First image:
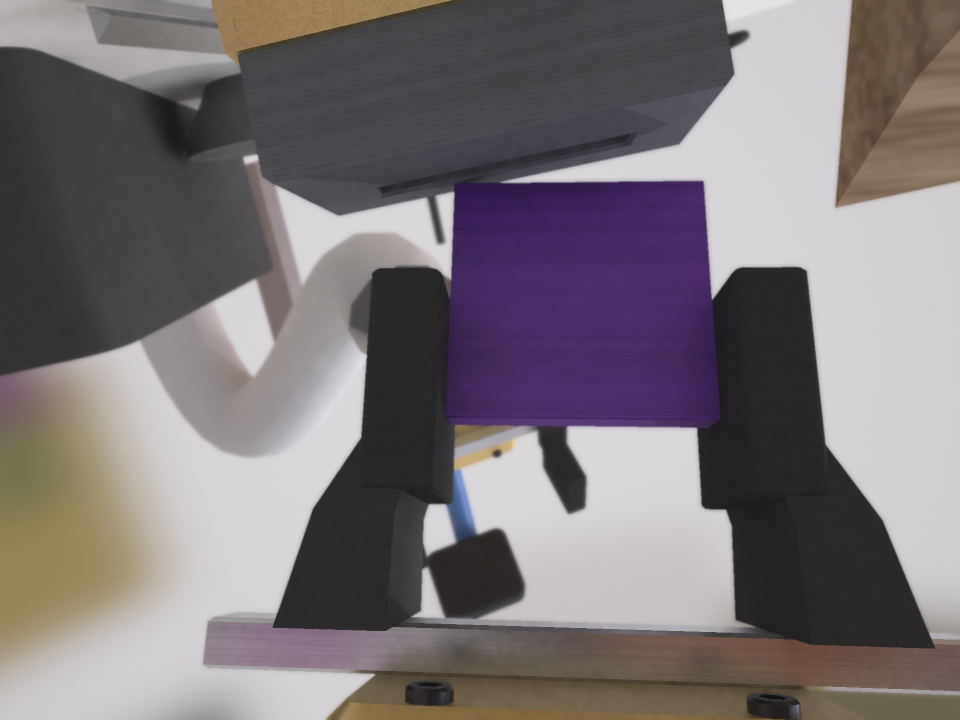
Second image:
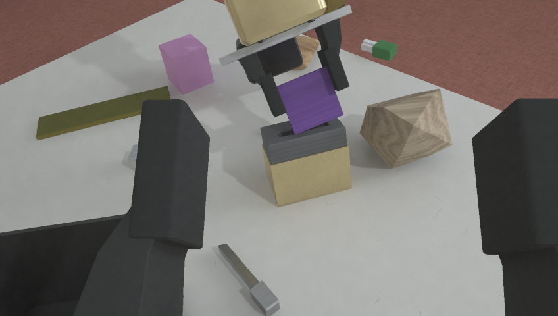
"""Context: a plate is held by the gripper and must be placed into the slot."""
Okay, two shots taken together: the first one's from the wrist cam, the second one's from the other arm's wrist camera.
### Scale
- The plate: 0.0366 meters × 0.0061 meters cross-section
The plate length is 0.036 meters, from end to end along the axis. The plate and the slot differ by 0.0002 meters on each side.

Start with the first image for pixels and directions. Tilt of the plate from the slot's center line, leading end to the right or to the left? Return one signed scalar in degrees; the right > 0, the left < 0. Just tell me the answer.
9
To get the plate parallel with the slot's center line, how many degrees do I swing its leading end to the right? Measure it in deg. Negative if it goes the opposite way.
-9
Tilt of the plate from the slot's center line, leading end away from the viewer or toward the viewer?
away
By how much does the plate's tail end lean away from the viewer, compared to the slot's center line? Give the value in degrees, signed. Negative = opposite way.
-19
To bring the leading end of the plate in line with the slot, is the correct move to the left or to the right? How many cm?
1.01 cm left
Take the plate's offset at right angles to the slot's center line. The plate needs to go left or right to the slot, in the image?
Left
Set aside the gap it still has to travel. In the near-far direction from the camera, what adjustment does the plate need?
Move it nearer the camera.
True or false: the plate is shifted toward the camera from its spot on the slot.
False
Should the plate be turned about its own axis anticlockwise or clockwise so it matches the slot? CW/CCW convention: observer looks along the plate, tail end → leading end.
anticlockwise
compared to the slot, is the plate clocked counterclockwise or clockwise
clockwise
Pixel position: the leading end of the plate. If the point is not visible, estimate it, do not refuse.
(576, 191)
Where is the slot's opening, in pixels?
(501, 167)
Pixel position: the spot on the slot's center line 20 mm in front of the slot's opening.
(527, 304)
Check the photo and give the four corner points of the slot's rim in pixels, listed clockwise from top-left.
(372, 189), (633, 133), (627, 145), (382, 196)
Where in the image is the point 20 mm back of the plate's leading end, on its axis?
(578, 316)
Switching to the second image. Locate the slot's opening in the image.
(303, 129)
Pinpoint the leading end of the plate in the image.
(318, 124)
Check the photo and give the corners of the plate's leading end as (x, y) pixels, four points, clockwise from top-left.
(294, 133), (341, 113), (343, 114), (295, 134)
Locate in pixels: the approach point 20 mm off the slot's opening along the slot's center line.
(299, 103)
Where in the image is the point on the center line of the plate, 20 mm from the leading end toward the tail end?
(308, 97)
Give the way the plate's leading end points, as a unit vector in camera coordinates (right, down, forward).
[0.37, 0.90, 0.24]
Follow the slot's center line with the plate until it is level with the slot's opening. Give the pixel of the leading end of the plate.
(319, 129)
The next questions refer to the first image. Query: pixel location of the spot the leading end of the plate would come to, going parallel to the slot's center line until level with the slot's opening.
(570, 162)
